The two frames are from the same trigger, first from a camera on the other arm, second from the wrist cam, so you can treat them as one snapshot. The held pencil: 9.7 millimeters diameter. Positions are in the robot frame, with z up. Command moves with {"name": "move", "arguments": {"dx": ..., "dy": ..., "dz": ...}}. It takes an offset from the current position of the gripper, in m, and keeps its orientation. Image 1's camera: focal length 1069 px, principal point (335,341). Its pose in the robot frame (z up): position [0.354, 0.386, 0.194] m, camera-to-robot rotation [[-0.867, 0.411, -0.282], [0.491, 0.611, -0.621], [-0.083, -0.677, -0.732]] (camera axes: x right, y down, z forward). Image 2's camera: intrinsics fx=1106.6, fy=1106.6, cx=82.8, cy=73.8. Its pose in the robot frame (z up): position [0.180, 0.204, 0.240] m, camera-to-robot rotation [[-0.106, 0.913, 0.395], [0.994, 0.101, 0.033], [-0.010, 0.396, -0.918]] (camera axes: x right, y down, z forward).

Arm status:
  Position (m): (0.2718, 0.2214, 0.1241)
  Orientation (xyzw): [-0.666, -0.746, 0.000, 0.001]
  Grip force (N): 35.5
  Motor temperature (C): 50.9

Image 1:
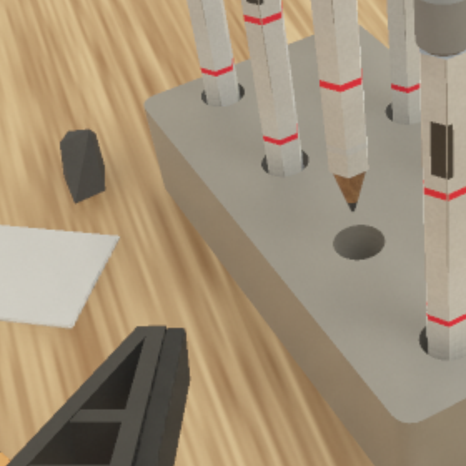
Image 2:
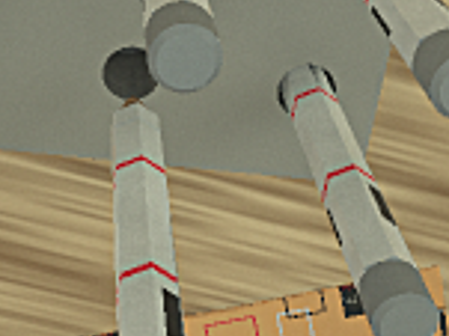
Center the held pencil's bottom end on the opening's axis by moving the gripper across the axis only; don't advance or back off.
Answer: {"name": "move", "arguments": {"dx": -0.0008, "dy": 0.0000, "dz": 0.0000}}
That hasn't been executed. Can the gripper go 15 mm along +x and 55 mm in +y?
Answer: {"name": "move", "arguments": {"dx": 0.0150, "dy": 0.0550, "dz": 0.0000}}
